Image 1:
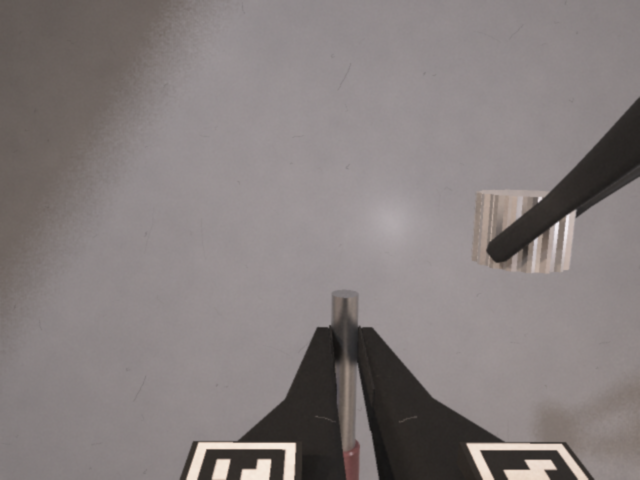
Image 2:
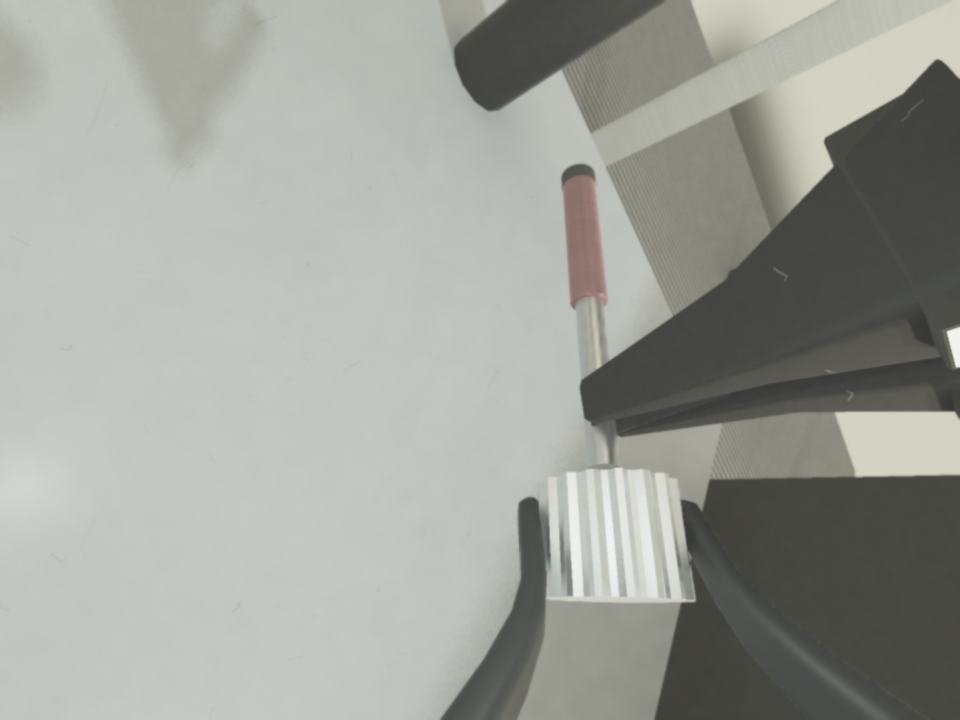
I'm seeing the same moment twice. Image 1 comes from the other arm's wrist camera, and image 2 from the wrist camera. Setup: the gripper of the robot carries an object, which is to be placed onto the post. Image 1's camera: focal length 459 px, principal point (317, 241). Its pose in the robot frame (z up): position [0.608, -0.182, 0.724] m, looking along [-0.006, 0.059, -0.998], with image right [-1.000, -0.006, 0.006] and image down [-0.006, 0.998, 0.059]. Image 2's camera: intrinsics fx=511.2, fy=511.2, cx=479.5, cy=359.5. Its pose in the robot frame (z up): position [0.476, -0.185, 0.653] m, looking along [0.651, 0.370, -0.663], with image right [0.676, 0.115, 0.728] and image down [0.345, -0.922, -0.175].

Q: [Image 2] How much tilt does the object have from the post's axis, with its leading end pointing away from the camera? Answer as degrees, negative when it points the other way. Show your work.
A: Leading end at (605, 486)
10 mm back along its center line: (611, 547)
If it were straight, that would be at (611, 547)
The difference has a component of 0.0 px toward the camera
At about 0.77 px/mm, that's 0.0 / 0.77 = 0.0 mm
Its back end leans asin(0.0 / 10) = 0° that way
So: 0
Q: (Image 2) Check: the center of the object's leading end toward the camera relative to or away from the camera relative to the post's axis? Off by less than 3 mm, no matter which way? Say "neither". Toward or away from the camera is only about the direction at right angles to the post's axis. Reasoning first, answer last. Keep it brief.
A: Image 2: leading end at (605, 486), post at (603, 468)
Image 1: leading end at (518, 262), post at (345, 293)
Let g be the gap along the axis, d the offset away from image 2's camera, and s the offset to the right in image 2
s ≈ 0.2 mm
In image 2 it looks 3.0 mm out along the axis: 0.97 g + 0.25 d = 3.0
In image 1 it looks 44.2 mm across the axis (right is positive): -0.91 d - 0.42 s = 44.2
Solving: g = 15.6 mm, d = -48.7 mm
So: toward
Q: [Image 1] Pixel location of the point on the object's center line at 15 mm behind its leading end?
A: (523, 203)
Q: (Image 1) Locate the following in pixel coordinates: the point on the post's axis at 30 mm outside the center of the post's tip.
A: (346, 197)
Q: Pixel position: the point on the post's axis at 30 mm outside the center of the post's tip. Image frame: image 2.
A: (614, 590)
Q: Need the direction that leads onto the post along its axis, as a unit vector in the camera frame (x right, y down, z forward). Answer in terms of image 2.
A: [0.02, -0.89, 0.45]
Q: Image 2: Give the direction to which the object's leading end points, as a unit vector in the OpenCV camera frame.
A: [0.02, -0.89, 0.45]
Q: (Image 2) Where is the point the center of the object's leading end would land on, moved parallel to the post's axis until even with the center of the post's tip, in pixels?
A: (598, 399)
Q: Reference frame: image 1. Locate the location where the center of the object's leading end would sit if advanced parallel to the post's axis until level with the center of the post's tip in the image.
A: (513, 321)
